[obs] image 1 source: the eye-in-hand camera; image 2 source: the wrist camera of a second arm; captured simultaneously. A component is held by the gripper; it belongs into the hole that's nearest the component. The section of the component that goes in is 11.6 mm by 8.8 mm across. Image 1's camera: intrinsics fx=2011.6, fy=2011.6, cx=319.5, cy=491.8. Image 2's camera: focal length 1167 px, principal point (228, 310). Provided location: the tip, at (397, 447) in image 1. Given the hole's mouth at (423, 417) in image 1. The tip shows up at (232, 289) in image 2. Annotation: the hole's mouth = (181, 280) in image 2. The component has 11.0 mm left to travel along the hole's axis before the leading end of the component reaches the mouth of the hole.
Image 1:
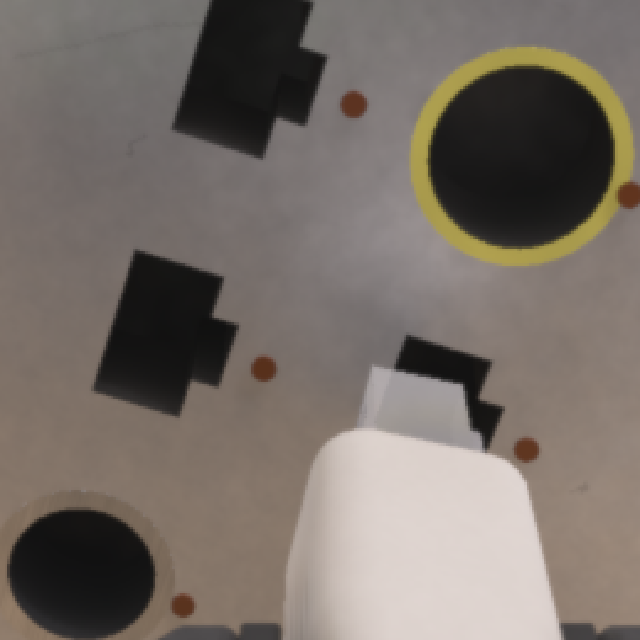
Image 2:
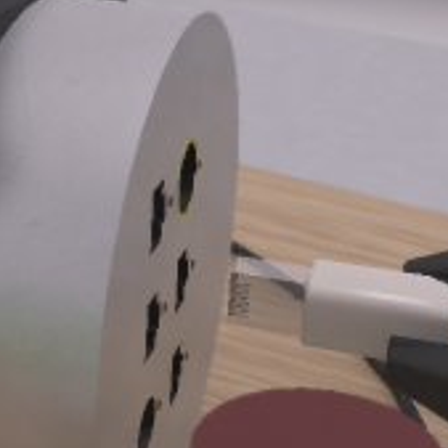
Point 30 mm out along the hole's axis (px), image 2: (329, 304)
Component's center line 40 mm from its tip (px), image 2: (437, 322)
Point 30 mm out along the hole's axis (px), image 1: (445, 592)
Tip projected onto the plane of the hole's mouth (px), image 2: (177, 280)
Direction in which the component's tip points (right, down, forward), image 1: [0.00, -0.41, 0.91]
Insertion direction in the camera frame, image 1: [0.00, -0.41, 0.91]
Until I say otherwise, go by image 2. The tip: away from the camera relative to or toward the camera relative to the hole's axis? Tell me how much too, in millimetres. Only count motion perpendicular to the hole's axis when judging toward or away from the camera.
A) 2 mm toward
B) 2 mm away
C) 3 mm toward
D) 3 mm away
C
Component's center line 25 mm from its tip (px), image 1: (412, 606)
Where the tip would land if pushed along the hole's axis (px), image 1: (392, 391)
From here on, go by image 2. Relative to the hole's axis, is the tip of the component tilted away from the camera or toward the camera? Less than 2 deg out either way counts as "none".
none
